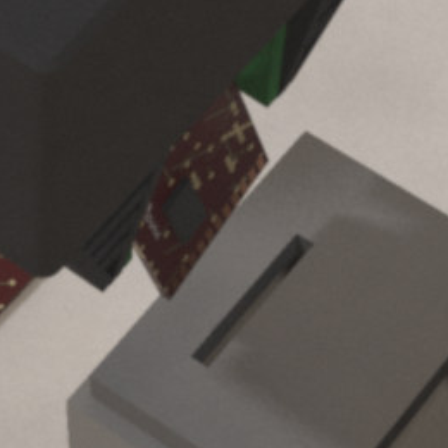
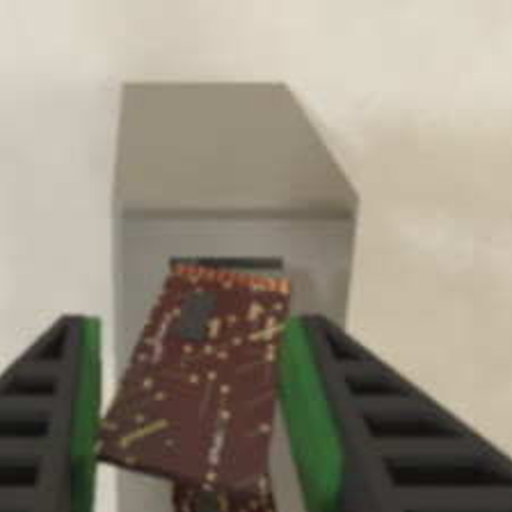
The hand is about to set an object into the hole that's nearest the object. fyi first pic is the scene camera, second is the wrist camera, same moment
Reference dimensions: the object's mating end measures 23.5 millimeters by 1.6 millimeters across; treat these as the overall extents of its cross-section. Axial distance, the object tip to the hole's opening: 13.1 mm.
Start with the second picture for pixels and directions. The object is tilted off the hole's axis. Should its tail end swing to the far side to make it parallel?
Yes
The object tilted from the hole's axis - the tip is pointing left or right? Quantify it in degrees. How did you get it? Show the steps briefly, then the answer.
Tip at [231, 275]
30 mm back along its center line: [200, 379]
If it were straight, that would be at [255, 389]
The difference has a component of 52.0 px left
At about 6.46 px/mm, that's 52.0 / 6.46 = 8.0 mm
Its tail end leans asin(8.0 / 30) = 15° that way, so its tip points right
Final answer: 15 deg right
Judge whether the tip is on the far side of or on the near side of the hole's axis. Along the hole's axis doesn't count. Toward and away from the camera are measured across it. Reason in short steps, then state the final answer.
The second picture: tip at [231, 275], hole at [226, 263]
The first picture: tip at [215, 228], hole at [253, 299]
Let g be the gap along the axis, d the offset away from the second picture's camera, and s the offset to the right in the second picture
s ≈ 0.5 mm
In the second picture it looks 2.4 mm out along the axis: 0.56 g + 0.83 d = 2.4
In the first picture it looks 9.2 mm out along the axis: 0.53 g - 0.31 d + 0.79 s = 9.2
Solving: g = 13.1 mm, d = -6.0 mm
Final answer: Near side
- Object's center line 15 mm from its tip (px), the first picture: [194, 186]
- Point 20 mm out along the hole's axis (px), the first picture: [256, 217]
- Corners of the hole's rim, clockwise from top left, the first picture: [296, 233], [314, 243], [208, 368], [190, 356]
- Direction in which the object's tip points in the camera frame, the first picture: [0.23, 0.44, 0.87]
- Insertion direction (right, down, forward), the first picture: [0.03, 0.63, 0.78]
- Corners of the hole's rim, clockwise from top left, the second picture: [169, 257], [283, 257], [282, 269], [169, 269]
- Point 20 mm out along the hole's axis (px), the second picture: [238, 323]
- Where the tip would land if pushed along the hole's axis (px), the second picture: [223, 239]
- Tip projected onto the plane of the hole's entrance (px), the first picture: [214, 280]
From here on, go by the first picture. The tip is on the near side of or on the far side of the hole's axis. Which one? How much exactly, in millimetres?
2.7 mm to the far side
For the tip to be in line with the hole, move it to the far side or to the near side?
Near side
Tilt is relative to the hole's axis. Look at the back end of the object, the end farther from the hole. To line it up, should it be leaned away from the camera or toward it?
Away
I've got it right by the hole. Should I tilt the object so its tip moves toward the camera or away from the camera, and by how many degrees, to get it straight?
Tip toward the camera, 13°
